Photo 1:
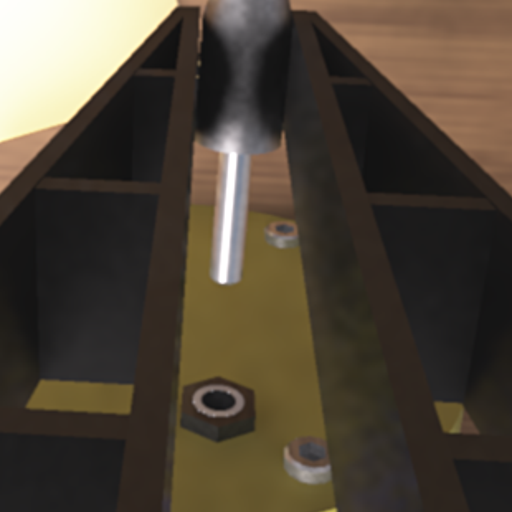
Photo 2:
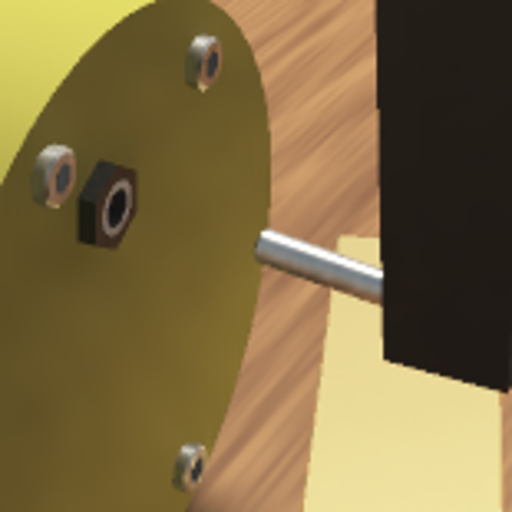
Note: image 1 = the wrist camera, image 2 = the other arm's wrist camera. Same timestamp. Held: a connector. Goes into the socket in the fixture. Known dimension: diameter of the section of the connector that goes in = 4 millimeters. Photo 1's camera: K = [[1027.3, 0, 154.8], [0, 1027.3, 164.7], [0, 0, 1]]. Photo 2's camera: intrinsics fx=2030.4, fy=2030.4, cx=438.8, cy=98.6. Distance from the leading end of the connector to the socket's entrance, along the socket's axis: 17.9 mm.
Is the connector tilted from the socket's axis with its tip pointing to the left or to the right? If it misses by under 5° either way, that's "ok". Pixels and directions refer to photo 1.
ok

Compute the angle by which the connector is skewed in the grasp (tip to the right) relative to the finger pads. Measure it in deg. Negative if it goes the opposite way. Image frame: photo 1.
-1

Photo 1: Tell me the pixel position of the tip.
(225, 280)

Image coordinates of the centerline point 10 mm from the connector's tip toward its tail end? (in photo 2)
(339, 272)

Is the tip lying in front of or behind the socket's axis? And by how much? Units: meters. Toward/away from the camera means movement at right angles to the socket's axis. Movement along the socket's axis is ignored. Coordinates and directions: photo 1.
0.0000 m

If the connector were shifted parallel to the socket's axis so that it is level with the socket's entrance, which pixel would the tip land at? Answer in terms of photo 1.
(218, 400)

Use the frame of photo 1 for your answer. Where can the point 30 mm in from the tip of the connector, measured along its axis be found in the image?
(246, 39)

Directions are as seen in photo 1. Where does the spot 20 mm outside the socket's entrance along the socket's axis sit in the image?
(226, 265)

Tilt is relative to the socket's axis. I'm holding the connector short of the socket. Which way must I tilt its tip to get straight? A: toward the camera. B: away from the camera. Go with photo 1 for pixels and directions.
B

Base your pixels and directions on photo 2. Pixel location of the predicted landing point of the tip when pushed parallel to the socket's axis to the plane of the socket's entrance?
(116, 207)

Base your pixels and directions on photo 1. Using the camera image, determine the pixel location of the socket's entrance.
(218, 400)

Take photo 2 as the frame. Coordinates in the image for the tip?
(259, 244)

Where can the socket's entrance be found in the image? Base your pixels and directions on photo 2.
(116, 207)

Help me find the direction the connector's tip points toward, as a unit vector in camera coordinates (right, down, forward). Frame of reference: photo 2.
[-0.91, -0.30, 0.28]

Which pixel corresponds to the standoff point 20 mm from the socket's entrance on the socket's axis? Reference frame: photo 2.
(275, 248)

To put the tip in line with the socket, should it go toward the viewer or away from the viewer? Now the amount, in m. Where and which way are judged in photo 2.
0.0000 m

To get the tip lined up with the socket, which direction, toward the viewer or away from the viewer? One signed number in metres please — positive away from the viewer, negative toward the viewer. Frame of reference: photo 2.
0.0000
